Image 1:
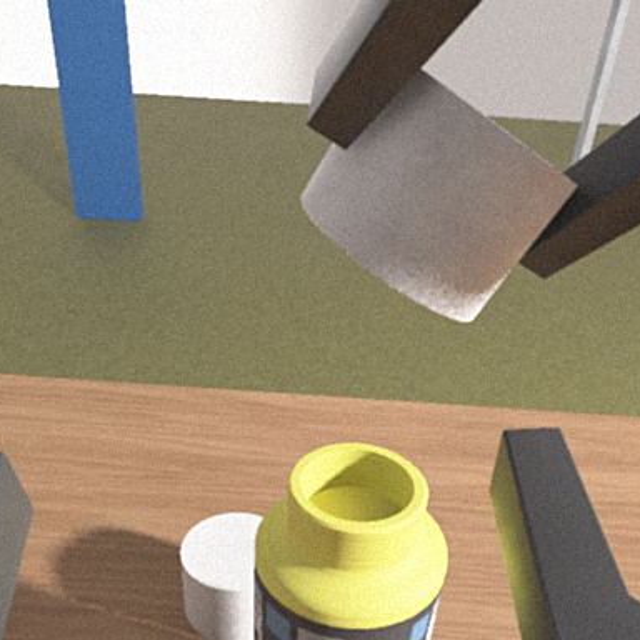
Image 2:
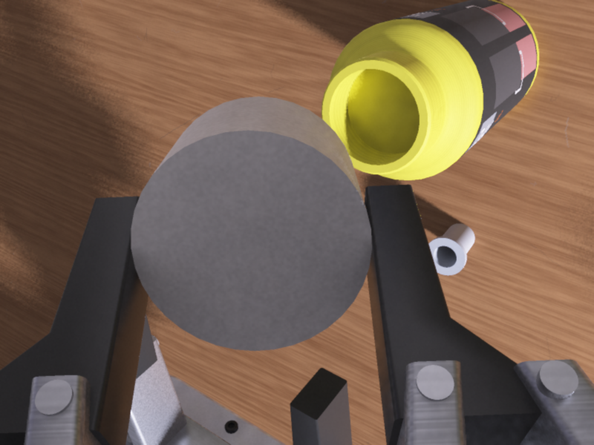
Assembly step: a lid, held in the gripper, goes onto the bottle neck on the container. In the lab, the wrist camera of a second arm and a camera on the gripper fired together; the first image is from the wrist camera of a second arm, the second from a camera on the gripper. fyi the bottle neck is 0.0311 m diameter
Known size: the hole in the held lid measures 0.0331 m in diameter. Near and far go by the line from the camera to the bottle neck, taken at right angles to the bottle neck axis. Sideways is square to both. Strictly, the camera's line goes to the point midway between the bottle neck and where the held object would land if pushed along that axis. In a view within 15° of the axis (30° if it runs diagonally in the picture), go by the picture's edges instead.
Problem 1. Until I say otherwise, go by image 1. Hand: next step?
Swing the lid's rear end 28 deg left and 10 deg towards the camera, pivoting on its leading end. Shift the lid 2.3 mm away from the camera. Then slide it straight on.
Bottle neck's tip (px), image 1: x=357, y=483
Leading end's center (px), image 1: x=388, y=257
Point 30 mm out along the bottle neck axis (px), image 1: x=371, y=367
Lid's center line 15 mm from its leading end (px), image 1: x=440, y=181
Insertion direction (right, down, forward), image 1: [-0.05, 0.77, 0.63]
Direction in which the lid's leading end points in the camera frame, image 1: [-0.54, 0.71, 0.46]
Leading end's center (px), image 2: x=260, y=191
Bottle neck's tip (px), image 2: x=372, y=118
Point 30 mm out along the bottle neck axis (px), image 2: x=318, y=148
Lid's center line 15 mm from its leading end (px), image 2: x=256, y=220
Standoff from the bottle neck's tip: 53.9 mm
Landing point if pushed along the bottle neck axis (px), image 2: x=372, y=127
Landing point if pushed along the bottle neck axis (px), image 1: x=359, y=490
